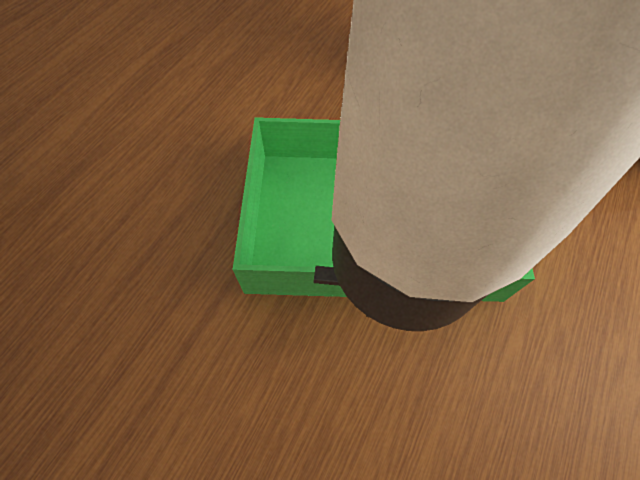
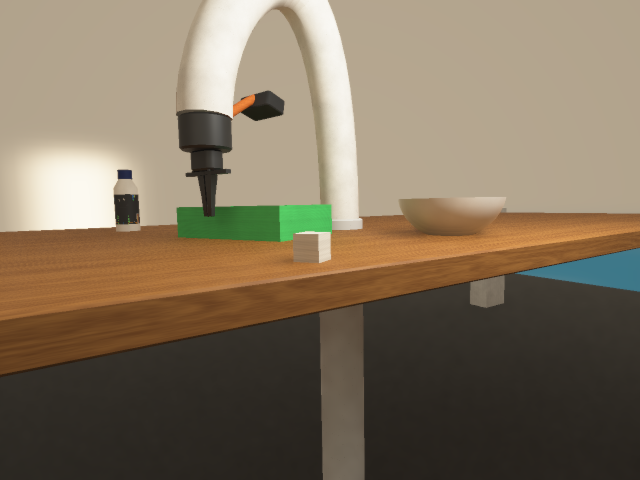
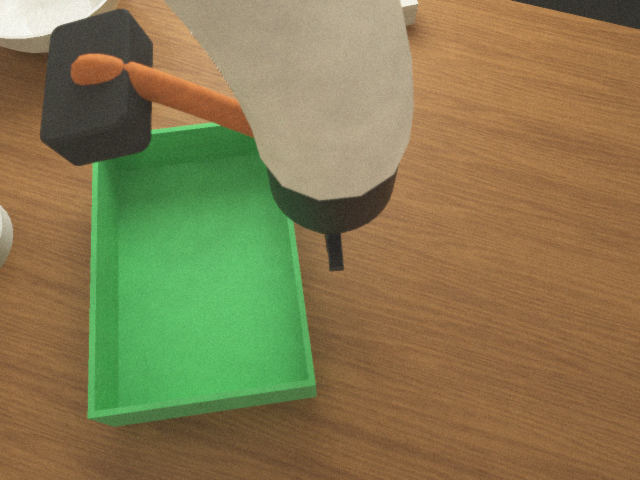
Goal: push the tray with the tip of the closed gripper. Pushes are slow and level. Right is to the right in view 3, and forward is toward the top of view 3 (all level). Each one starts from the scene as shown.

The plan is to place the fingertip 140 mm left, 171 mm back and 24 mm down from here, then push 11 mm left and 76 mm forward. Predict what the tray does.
It slides, and turns clockwise by about 10° (seen from above).

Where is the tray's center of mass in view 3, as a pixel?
(203, 266)

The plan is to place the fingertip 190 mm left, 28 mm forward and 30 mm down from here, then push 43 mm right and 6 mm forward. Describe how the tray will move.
It slides, and turns clockwise by about 10° (seen from above).

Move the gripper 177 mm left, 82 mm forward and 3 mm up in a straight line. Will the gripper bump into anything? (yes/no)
yes

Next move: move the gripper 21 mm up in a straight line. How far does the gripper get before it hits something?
All the way

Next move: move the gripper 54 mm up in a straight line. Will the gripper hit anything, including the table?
No

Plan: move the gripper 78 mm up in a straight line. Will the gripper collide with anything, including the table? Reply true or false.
false
